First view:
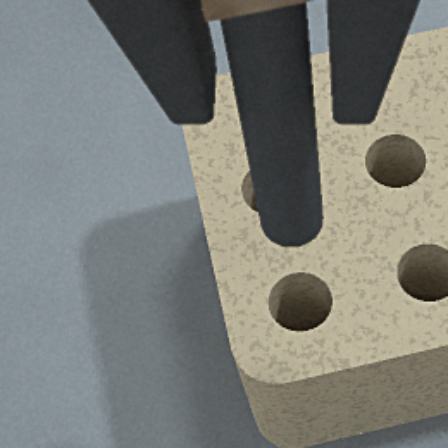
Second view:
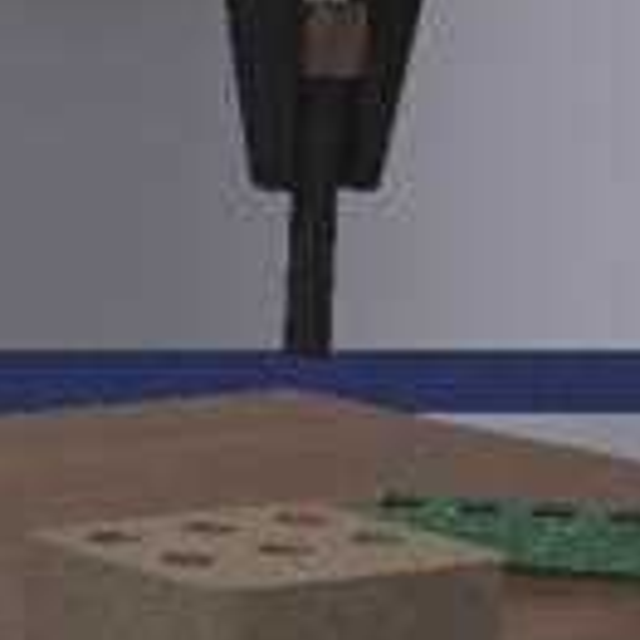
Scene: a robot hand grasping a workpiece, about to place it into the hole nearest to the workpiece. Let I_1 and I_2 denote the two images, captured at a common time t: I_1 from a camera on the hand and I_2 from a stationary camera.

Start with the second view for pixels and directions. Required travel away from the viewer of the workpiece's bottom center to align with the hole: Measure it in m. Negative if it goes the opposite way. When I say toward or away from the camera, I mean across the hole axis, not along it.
-0.0002
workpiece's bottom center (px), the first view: x=291, y=219
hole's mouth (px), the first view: x=300, y=301
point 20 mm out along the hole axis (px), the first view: x=289, y=224
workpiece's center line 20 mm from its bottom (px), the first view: x=276, y=106
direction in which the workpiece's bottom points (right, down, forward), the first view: [0.00, 0.35, 0.94]
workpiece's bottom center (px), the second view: x=306, y=355
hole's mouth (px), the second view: x=302, y=518
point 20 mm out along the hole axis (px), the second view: x=310, y=370
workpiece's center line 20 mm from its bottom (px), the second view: x=313, y=204
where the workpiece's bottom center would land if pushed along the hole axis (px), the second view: x=298, y=518
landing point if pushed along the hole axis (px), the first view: x=303, y=304
